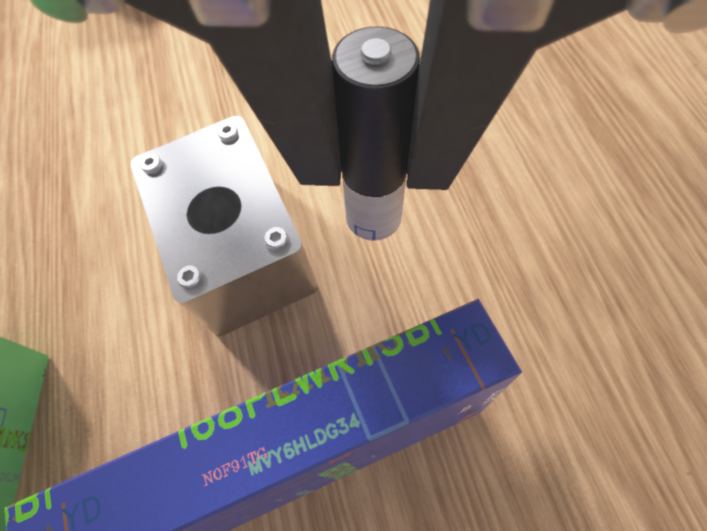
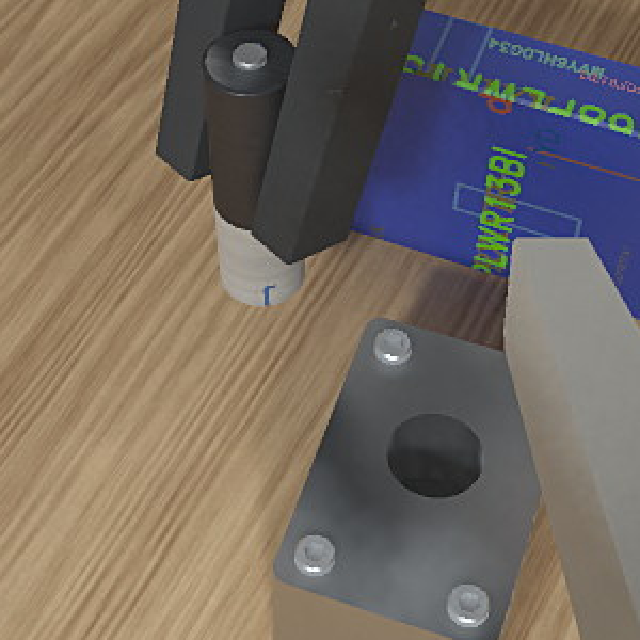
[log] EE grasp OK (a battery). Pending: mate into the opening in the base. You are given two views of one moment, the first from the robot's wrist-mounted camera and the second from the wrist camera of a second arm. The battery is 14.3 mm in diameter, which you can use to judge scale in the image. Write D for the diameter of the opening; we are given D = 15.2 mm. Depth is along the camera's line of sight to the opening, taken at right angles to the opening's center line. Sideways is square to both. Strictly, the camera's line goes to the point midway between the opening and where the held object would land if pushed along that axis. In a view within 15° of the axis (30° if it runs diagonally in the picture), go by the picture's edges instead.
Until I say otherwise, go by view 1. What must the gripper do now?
Swing the battery's back end 3° left, pivoting on its tip. Shift the battery 38.4 mm left and 20.3 mm away from the camera. Then slide it straight in.
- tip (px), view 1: (373, 216)
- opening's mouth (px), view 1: (214, 209)
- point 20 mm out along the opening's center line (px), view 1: (184, 163)
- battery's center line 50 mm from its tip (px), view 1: (375, 54)
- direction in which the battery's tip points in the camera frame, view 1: [0.03, 0.43, 0.90]
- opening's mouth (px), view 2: (435, 455)
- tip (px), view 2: (262, 273)
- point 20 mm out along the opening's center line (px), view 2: (446, 385)
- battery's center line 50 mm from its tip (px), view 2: (250, 59)
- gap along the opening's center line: 1.4 mm
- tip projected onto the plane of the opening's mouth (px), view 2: (262, 278)
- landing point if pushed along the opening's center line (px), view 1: (373, 219)
